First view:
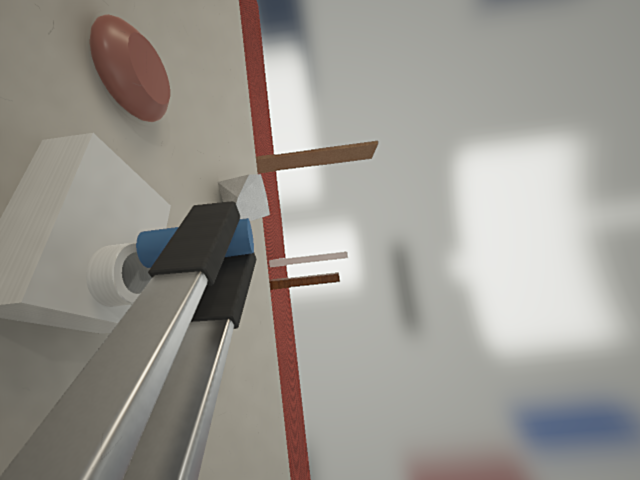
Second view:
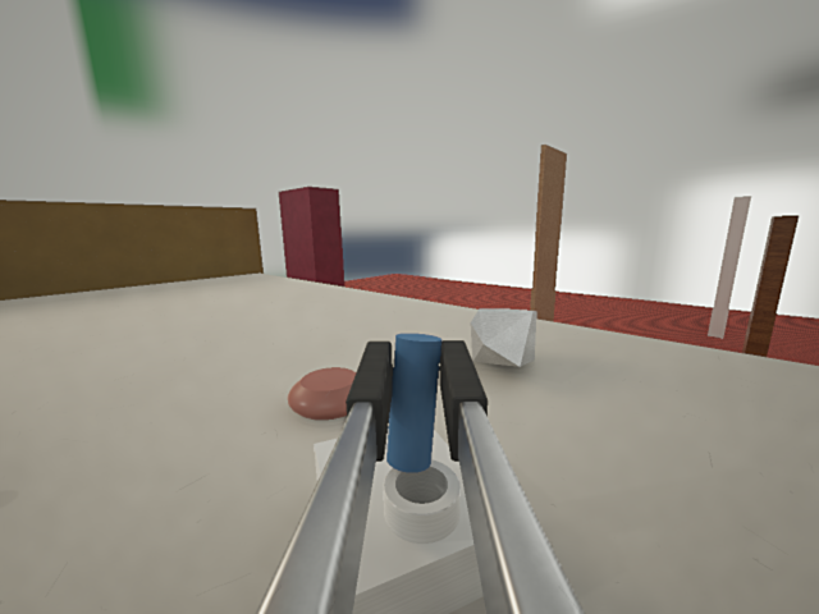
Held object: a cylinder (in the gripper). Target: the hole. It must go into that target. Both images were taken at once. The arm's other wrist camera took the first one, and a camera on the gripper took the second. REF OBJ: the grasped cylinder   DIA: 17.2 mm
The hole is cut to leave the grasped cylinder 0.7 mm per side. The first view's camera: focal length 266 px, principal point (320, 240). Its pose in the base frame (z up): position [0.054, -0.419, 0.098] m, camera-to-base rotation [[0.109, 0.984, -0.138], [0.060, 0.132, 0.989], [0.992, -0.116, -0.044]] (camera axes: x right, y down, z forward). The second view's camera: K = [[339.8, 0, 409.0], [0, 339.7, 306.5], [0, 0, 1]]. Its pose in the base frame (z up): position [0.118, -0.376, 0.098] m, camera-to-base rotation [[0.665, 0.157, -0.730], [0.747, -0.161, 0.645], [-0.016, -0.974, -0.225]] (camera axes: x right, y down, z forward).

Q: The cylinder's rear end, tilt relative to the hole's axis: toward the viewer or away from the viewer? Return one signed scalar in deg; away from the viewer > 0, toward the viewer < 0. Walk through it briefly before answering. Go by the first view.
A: If it were straight, the cylinder would be seen about 54° from end-on
It's seen about 64° from end-on
Its rear end leans 64 - 54 = 10° away from the viewer, so its tip points toward the viewer
Final answer: +10
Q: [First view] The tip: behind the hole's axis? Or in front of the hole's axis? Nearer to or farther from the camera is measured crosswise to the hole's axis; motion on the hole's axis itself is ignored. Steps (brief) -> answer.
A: The first view: tip at (146, 249), hole at (138, 272)
The second view: tip at (408, 459), hole at (421, 483)
Let g be the gap along the axis, d the offset away from the first view's camera, and s the offset downward in the first view
s ≈ -10.1 mm
In the first view it looks 4.0 mm out along the axis: 0.8 g + 0.6 d + 0.03 s = 4.0
In the second view it looks -4.8 mm across the axis (right is positive): 0.63 d + 0.78 s = -4.8
Solving: g = 1.7 mm, d = 4.9 mm
Final answer: behind
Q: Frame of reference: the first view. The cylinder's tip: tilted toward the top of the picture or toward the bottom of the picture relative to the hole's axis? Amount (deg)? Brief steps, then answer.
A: Tip at (146, 249)
30 mm back along its center line: (213, 240)
If it were straight, that would be at (209, 242)
The difference has a component of 1.5 px toward the top of the picture
At about 2.14 px/mm, that's 1.5 / 2.14 = 0.7 mm
Its rear end leans asin(0.7 / 30) = 1° that way, so its tip points toward the bottom of the picture
Final answer: 1° down
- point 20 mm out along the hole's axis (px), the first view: (181, 267)
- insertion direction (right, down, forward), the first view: [-0.99, 0.12, 0.04]
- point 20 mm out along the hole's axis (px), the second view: (421, 432)
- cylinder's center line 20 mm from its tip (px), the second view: (412, 409)
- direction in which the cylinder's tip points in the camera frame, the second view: [-0.08, 0.99, 0.08]
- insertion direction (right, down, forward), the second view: [0.02, 0.97, 0.22]
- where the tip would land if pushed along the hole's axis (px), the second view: (408, 463)
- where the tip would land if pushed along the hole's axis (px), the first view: (143, 249)
